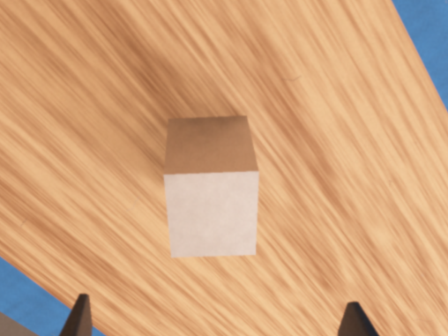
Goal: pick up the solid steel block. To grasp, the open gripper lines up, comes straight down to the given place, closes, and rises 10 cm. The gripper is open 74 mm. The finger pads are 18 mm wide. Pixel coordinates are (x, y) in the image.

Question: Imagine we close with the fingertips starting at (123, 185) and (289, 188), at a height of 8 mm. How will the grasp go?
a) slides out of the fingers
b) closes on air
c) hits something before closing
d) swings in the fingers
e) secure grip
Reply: e
